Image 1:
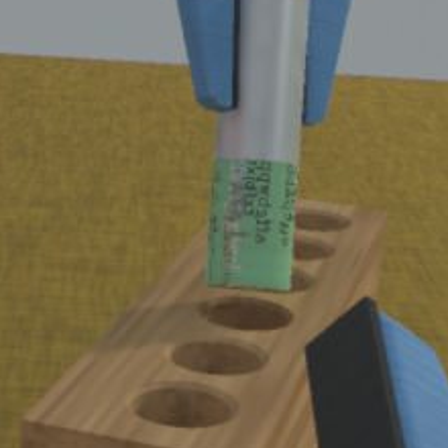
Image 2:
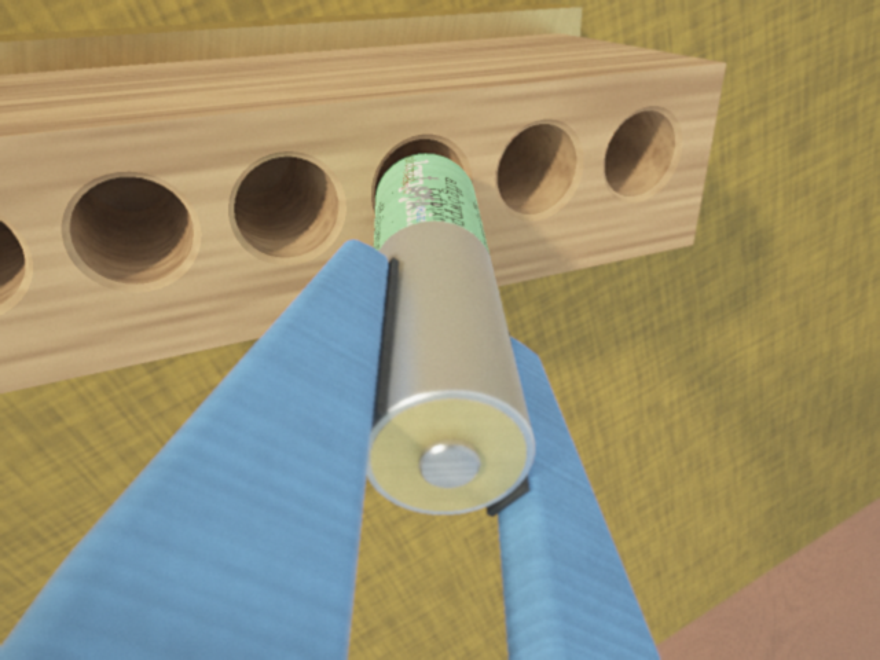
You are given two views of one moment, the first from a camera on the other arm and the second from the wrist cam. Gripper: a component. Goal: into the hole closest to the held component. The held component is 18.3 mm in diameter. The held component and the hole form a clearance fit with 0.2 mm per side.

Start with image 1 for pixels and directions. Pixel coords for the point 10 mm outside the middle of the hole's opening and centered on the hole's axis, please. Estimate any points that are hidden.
(249, 269)
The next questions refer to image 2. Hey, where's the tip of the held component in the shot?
(425, 201)
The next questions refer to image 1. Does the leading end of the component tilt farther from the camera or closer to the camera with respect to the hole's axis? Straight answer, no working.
Closer
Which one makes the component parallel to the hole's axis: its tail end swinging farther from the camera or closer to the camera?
Closer
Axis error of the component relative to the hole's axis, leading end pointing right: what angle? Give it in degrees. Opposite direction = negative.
+1
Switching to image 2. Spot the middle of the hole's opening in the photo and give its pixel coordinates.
(423, 189)
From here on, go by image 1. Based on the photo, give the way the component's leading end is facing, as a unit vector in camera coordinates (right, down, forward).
[-0.08, 1.00, -0.06]
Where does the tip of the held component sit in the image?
(246, 288)
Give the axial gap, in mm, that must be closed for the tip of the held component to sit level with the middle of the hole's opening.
5 mm
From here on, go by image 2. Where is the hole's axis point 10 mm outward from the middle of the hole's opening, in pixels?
(444, 205)
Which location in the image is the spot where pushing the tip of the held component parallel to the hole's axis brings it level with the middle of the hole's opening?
(415, 193)
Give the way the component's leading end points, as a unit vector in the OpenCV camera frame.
[-0.05, -0.57, 0.82]
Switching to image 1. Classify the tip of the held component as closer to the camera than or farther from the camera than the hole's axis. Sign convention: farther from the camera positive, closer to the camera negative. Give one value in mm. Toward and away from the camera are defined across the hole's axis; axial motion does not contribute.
+2
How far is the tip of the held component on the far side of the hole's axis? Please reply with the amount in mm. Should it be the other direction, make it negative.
+2
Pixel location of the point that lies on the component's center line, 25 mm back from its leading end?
(255, 173)
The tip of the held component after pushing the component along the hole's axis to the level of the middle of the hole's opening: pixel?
(244, 310)
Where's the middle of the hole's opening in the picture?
(245, 313)
